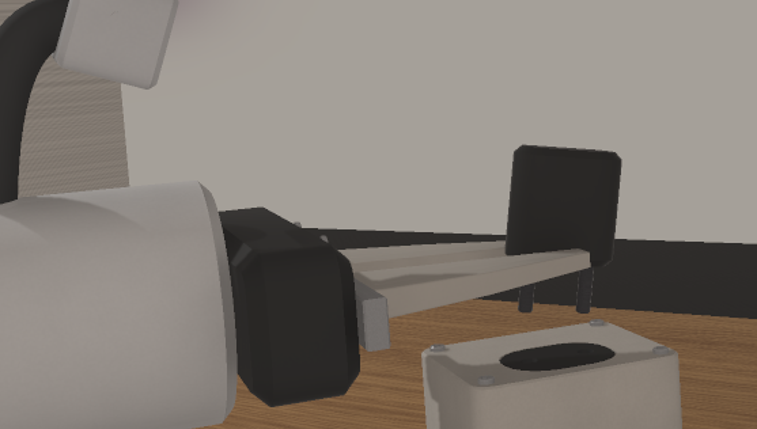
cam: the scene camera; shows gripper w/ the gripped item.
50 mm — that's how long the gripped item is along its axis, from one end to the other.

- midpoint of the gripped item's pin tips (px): (554, 312)
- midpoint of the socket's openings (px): (557, 356)
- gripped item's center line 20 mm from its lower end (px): (560, 246)
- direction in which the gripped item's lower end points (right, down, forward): [-0.09, 1.00, 0.04]
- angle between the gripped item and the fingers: 99°
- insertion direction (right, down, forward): [0.06, 1.00, 0.07]
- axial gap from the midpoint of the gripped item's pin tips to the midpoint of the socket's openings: 15.4 mm
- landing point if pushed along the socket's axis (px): (557, 362)
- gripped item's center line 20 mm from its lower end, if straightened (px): (549, 246)
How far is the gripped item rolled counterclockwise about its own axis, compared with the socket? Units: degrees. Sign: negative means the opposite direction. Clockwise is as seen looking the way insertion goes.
0
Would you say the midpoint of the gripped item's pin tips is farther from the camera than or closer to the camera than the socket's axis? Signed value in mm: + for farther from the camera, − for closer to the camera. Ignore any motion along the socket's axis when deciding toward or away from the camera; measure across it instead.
-7.8
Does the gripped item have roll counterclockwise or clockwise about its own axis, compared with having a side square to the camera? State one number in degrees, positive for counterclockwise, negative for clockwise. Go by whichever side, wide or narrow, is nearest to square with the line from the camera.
25
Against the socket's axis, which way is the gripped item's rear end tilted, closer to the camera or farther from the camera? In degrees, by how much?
2° farther
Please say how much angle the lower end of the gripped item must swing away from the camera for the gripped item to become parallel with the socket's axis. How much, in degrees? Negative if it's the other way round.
2
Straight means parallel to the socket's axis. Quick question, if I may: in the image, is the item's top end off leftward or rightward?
It is off 9° rightward.
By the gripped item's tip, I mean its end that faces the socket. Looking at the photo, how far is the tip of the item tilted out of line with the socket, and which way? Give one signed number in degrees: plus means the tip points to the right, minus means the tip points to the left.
-9°
